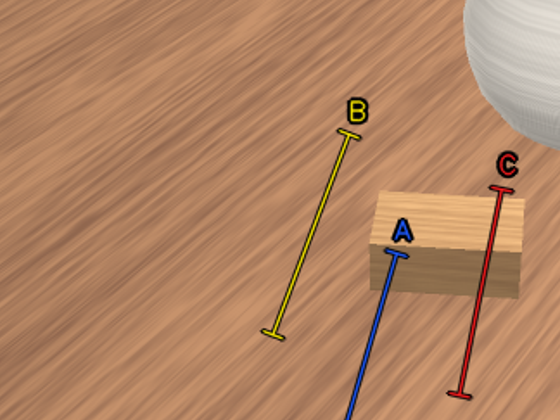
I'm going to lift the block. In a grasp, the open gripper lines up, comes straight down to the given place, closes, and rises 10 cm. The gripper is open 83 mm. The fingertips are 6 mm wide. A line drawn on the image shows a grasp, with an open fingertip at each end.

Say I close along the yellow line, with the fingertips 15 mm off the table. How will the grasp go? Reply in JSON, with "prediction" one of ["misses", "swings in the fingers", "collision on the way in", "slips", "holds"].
{"prediction": "misses"}
